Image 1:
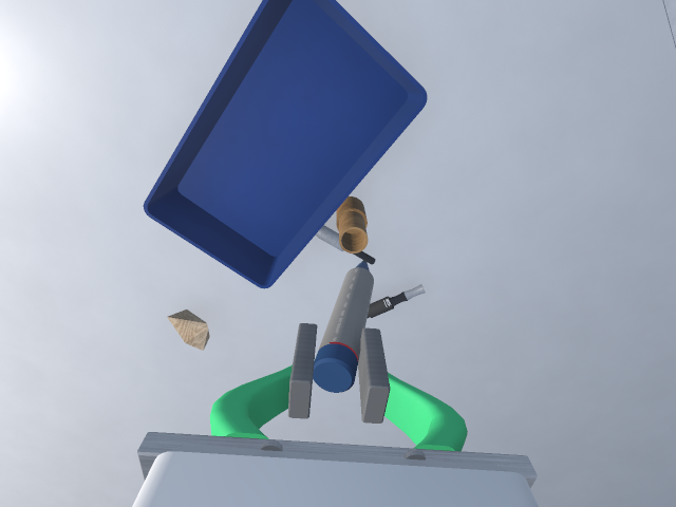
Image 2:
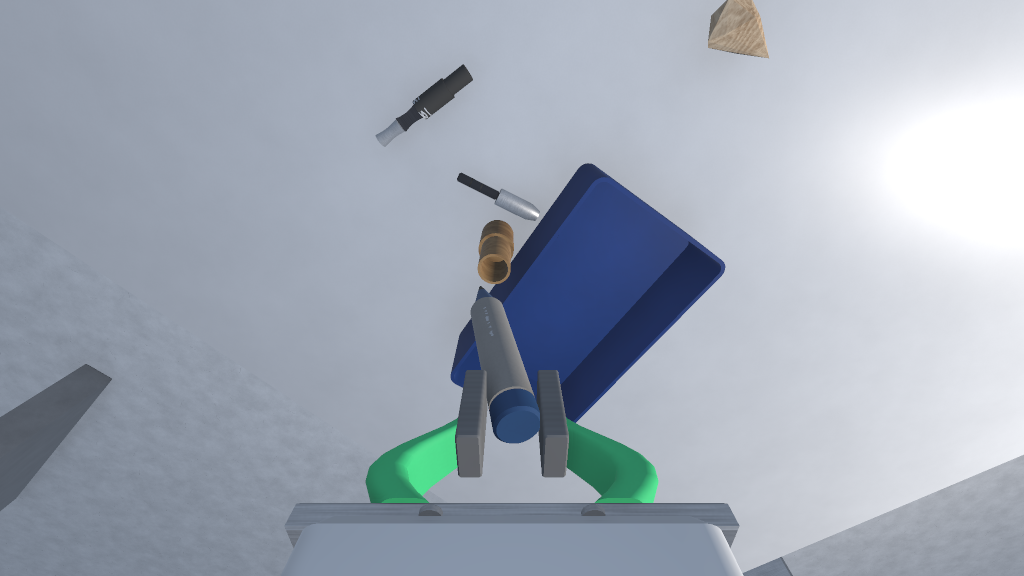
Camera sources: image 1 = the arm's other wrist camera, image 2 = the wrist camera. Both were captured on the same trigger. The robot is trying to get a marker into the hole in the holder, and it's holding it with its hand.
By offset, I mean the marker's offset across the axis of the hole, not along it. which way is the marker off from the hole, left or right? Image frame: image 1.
right
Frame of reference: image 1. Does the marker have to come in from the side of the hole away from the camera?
Yes
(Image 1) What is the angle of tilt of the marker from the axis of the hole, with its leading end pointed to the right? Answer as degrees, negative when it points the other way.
10
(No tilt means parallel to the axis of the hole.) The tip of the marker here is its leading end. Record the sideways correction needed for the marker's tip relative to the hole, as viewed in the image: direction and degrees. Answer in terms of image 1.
Left, 10°
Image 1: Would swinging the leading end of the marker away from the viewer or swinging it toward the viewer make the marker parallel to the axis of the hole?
toward
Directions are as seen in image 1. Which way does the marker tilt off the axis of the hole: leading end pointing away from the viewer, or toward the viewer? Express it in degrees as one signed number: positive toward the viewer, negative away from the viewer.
-3
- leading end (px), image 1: [364, 260]
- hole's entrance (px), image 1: [353, 240]
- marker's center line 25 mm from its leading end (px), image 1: [359, 279]
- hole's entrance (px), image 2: [494, 269]
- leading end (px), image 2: [480, 287]
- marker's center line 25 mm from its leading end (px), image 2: [486, 310]
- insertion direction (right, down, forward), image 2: [0.00, -0.44, 0.90]
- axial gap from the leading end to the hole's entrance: 26.4 mm
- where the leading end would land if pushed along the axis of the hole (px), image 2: [483, 267]
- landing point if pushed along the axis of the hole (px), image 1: [362, 242]
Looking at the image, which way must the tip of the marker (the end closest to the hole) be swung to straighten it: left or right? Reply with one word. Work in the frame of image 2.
right
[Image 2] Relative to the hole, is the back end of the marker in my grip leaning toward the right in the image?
Yes
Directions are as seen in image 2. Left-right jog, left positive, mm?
-6.1 mm
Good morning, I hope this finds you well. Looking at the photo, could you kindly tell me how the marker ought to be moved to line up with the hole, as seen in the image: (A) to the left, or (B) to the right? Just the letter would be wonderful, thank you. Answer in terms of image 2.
B
